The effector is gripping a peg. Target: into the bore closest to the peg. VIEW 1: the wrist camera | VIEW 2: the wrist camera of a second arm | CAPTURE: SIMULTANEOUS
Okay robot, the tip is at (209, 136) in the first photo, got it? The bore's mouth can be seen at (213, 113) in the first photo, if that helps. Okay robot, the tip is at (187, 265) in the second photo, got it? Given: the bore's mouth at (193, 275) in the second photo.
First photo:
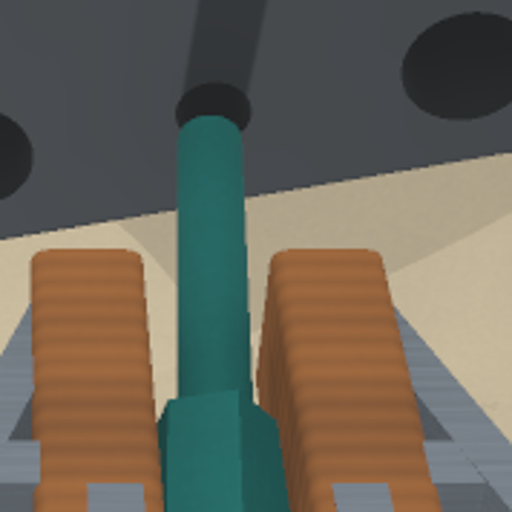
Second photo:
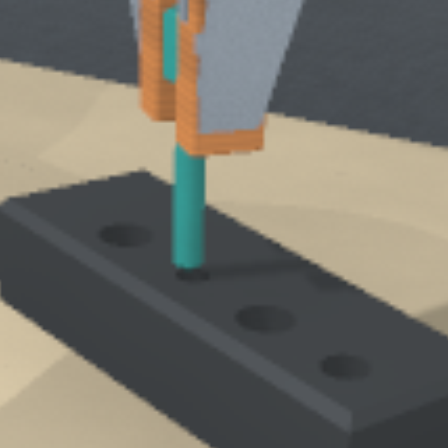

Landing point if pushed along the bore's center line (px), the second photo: (187, 275)
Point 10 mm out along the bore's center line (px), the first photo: (222, 195)
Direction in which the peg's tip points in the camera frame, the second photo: [-0.09, 0.88, 0.46]

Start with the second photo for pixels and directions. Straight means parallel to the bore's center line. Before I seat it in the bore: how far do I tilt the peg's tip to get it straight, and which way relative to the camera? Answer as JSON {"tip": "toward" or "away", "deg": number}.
{"tip": "away", "deg": 3}

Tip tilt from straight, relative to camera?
3° toward the camera.
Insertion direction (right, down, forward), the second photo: [-0.10, 0.86, 0.50]
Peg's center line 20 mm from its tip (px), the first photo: (212, 311)
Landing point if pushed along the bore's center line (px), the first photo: (208, 122)
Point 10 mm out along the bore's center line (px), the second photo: (194, 220)
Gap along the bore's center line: 0.18 cm
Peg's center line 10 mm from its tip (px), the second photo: (188, 208)

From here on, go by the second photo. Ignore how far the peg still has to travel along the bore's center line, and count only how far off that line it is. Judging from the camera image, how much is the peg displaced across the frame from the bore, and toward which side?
0.9 mm toward the left

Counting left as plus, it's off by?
0.9 mm

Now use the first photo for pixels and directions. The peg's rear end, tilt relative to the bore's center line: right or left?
Left

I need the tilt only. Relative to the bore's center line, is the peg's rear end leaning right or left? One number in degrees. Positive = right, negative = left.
-3

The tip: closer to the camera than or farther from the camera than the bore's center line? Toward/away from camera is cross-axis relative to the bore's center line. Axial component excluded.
Farther

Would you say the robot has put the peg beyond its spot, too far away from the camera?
Yes
